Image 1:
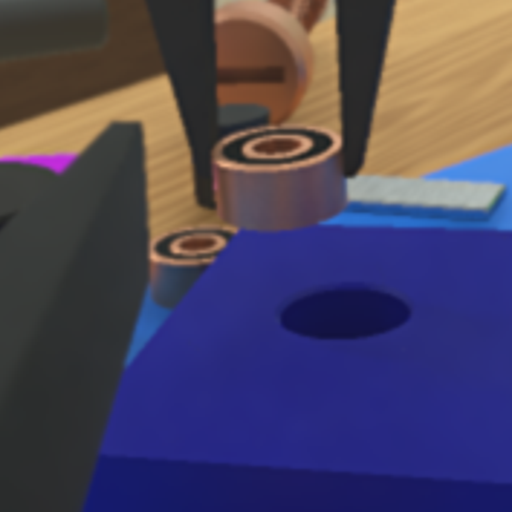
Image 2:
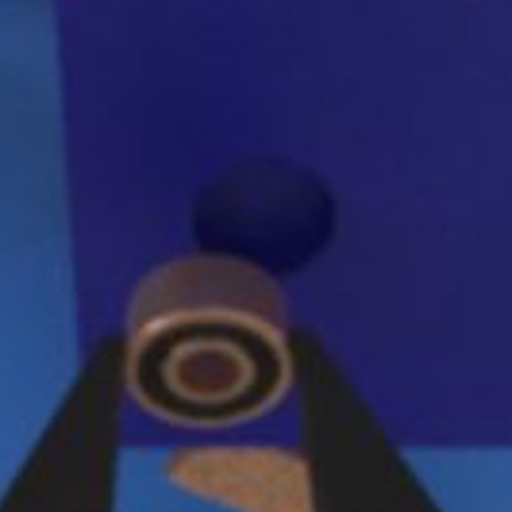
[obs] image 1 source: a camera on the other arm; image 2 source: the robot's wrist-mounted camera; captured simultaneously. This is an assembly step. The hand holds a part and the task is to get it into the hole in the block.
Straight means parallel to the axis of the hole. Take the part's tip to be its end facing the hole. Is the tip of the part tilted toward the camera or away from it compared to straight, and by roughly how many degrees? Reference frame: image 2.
Toward the camera, 2°
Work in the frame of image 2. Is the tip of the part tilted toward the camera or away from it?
toward
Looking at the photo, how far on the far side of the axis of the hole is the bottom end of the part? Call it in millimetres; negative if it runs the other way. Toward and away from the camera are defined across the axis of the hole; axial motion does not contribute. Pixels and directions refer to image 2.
0.8
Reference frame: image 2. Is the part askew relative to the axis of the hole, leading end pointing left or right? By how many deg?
right, 1°
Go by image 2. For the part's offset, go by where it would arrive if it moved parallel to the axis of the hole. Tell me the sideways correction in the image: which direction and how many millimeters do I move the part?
Right, 9.4 mm
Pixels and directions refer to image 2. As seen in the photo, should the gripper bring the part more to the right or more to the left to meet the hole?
It should bring it more to the right.
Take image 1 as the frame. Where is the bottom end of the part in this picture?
(282, 205)
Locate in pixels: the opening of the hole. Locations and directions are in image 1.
(344, 309)
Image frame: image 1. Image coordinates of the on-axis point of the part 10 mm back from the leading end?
(277, 149)
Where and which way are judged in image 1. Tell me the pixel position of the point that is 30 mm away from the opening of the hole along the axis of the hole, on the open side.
(335, 144)
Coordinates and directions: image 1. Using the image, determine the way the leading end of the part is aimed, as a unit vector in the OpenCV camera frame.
[0.08, 0.94, 0.34]
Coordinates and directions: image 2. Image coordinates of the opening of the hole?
(264, 225)
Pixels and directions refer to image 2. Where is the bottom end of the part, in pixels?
(208, 316)
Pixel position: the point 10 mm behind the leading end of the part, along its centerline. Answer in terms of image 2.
(208, 369)
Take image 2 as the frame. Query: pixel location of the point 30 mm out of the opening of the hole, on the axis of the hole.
(281, 358)
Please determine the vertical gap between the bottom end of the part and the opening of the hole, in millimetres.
19.6 mm
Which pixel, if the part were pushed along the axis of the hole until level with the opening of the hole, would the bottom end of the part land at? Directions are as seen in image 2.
(205, 234)
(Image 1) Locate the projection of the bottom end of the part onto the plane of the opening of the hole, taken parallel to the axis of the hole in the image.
(290, 311)
